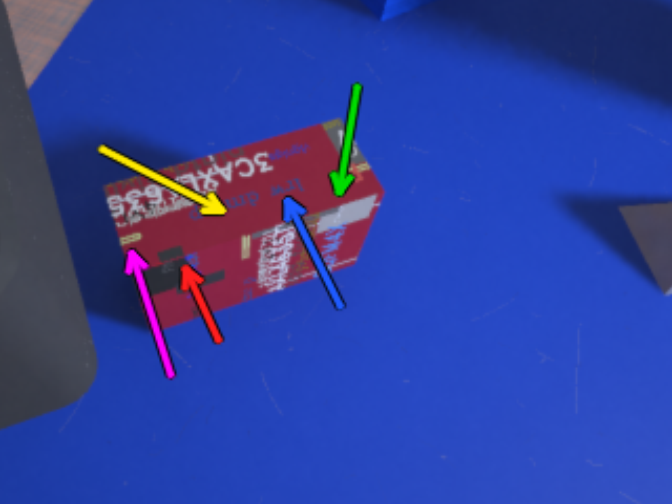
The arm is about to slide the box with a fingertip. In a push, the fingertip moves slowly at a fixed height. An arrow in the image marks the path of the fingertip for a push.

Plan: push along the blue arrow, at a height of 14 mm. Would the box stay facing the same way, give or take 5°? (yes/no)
no
